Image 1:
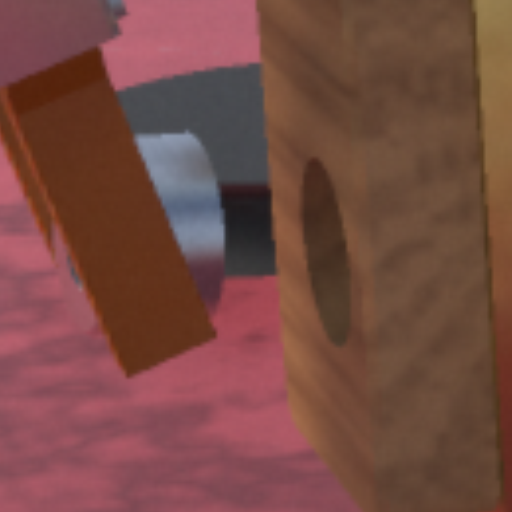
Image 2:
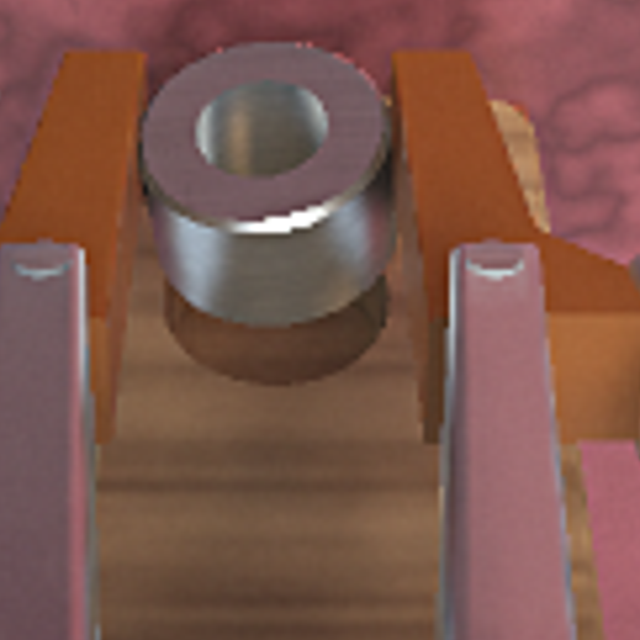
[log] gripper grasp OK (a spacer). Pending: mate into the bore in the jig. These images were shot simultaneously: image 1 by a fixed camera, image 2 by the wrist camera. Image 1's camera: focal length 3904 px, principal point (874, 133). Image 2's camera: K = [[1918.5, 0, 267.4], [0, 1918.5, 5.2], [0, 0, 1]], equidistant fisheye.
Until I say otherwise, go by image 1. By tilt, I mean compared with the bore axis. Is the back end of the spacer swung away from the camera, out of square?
No

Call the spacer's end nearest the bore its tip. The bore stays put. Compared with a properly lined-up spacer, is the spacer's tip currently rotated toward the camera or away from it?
The tip is rotated 7° away from the camera.

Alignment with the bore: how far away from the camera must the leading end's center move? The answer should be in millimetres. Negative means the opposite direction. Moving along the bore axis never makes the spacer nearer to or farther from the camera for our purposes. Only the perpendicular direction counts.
1.6

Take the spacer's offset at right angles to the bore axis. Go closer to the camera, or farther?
Farther.
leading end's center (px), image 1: (193, 228)
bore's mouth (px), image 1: (325, 252)
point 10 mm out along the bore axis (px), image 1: (247, 263)
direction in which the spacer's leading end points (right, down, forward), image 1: [0.88, -0.08, 0.46]
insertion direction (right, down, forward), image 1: [0.93, -0.13, 0.35]
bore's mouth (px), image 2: (276, 297)
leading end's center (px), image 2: (277, 227)
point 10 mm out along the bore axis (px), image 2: (276, 232)
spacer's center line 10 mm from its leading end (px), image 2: (266, 160)
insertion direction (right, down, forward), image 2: [0.00, 0.77, 0.63]
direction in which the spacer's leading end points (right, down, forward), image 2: [0.10, 0.72, 0.69]
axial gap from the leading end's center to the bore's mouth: 16.3 mm
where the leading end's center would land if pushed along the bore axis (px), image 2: (276, 336)
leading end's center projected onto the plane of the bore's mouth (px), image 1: (322, 210)
